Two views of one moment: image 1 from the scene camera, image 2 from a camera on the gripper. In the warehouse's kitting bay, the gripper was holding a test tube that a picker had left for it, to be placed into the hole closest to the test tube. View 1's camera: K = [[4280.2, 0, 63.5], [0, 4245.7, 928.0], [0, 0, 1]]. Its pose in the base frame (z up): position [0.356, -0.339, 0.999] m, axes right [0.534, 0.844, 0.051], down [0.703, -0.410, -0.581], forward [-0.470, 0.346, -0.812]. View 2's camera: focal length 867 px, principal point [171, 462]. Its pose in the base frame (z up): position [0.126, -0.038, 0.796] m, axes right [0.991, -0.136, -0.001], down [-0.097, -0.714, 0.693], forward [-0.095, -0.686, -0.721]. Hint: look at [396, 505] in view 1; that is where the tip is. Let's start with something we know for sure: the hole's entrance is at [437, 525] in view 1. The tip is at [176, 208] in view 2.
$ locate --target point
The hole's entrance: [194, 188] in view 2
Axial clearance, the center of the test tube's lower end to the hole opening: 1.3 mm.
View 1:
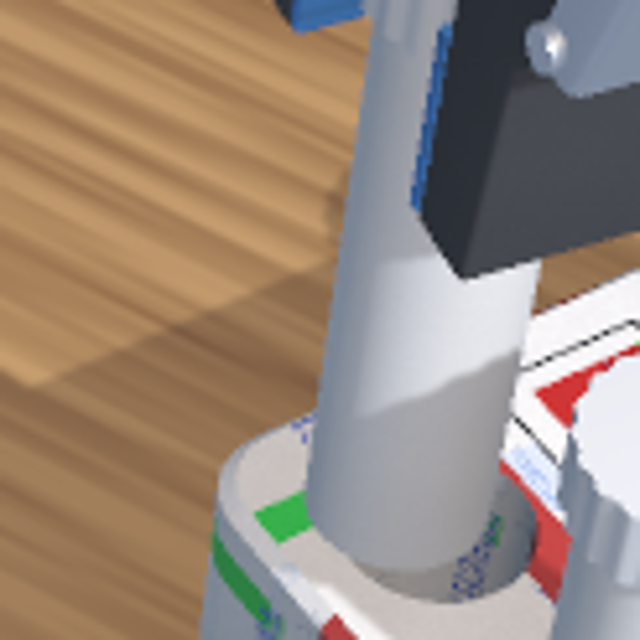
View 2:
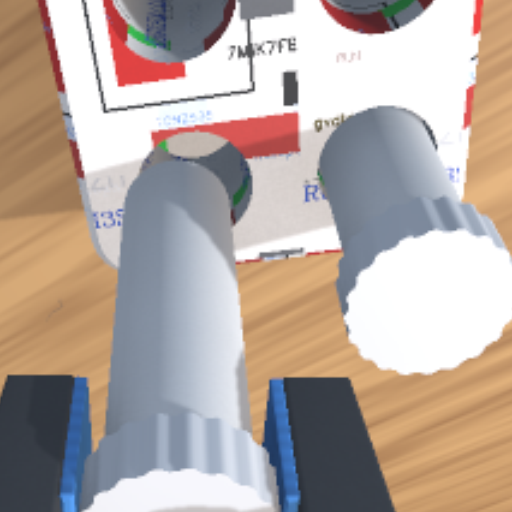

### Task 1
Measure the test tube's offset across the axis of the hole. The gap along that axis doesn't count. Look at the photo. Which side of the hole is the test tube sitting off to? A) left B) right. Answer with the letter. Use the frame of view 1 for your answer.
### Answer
A
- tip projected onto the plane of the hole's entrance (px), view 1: [395, 513]
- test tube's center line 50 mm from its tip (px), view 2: [177, 361]
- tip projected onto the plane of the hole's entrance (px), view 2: [176, 205]
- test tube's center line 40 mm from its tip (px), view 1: [439, 255]
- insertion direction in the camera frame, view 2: [0.00, -0.69, 0.72]
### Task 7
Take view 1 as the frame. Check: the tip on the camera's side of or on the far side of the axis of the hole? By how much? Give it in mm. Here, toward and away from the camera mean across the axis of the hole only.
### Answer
far side, 0.8 mm
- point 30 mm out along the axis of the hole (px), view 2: [197, 269]
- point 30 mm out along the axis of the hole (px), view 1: [471, 342]
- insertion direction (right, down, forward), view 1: [-0.05, 0.58, 0.81]
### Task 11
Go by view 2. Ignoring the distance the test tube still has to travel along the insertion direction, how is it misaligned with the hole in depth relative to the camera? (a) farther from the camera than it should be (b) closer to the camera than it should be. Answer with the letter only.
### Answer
a
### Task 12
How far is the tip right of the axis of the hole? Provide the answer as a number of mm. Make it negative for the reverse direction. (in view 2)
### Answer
-3.6
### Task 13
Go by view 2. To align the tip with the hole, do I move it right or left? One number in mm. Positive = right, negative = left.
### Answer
3.6
